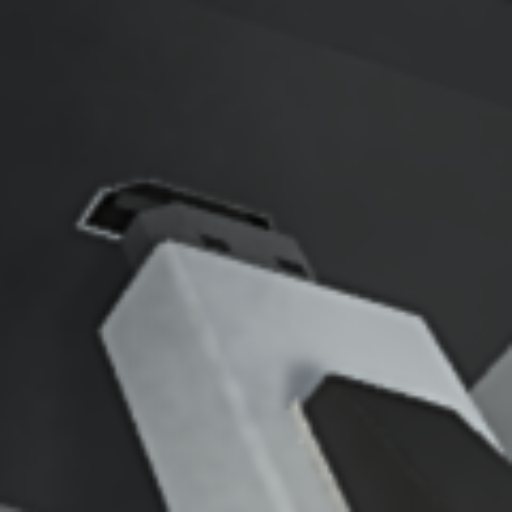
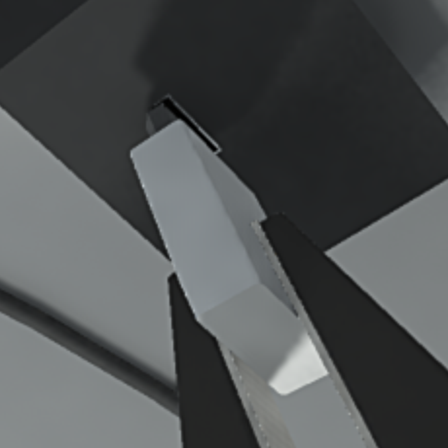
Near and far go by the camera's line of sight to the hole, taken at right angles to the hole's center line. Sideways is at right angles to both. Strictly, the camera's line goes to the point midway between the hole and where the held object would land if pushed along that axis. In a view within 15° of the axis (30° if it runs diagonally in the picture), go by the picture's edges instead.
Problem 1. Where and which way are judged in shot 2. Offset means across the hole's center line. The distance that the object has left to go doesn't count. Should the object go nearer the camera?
No
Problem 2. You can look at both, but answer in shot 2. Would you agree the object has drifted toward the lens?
Yes
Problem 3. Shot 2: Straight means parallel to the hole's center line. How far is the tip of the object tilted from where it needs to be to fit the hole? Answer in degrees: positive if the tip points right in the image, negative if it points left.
+2.1°
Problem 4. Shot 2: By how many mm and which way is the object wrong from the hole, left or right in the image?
1 mm left
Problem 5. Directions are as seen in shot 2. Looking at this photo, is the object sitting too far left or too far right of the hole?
It's sitting too far left.
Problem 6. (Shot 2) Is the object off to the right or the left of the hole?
It's off to the left.
